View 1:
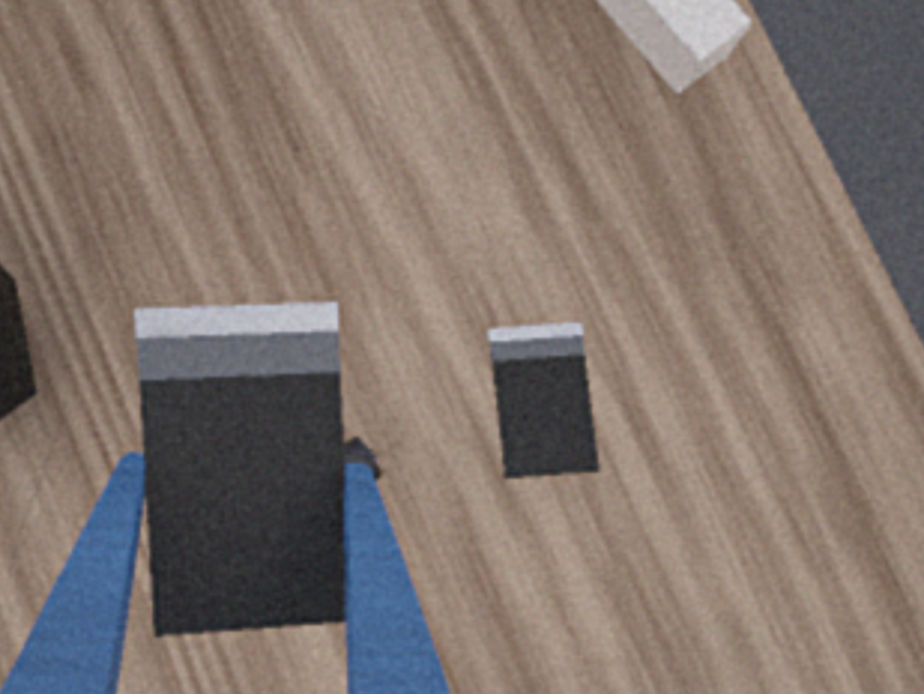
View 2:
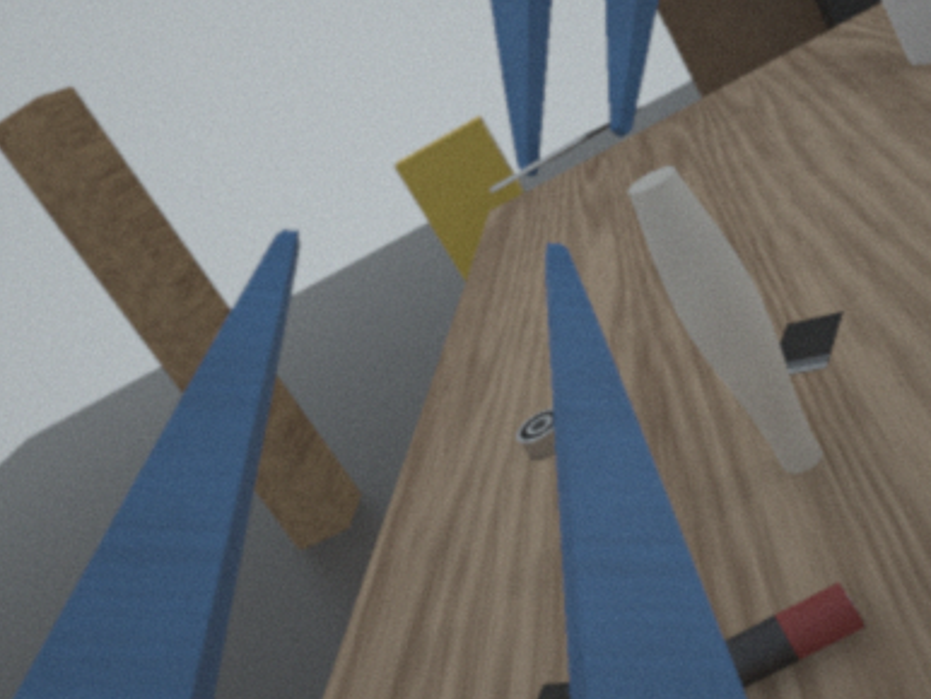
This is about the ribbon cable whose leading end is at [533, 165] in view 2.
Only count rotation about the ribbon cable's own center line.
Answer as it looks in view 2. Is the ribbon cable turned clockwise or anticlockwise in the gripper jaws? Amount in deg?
Anticlockwise, 5°
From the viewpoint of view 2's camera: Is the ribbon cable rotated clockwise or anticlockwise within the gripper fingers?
Anticlockwise
